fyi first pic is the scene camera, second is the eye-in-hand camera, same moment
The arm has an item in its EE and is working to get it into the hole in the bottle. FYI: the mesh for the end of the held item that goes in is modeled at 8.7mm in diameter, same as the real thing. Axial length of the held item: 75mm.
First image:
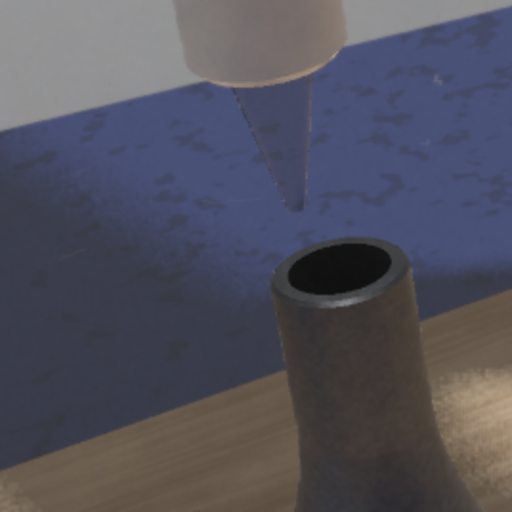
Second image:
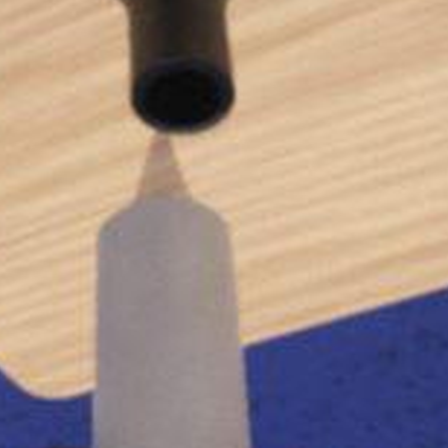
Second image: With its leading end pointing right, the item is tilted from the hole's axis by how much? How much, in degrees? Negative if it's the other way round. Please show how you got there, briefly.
Leading end at [160, 136]
30 mm back along its center line: [167, 338]
If it were straight, that would be at [168, 334]
The difference has a component of 1.0 px left
At about 9.68 px/mm, that's 1.0 / 9.68 = 0.1 mm
Its back end leans asin(0.1 / 30) = 0° that way
Final answer: 0
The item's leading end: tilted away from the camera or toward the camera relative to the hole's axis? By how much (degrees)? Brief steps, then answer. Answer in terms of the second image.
If it were straight, the item would be seen about 43° from end-on
It's seen about 44° from end-on
Its back end leans 44 - 43 = 1° away from the camera, so its leading end points toward the camera
Final answer: Toward, 1 degree
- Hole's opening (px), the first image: [339, 268]
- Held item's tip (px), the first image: [296, 208]
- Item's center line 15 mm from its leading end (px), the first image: [269, 66]
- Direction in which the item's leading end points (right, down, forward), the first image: [0.12, 0.90, 0.41]
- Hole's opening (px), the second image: [182, 99]
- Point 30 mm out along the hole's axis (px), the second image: [195, 283]
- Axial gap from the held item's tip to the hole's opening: 6.9 mm
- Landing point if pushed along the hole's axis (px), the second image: [158, 99]
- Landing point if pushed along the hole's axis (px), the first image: [307, 271]
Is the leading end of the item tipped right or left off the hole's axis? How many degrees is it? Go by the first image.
0 degrees
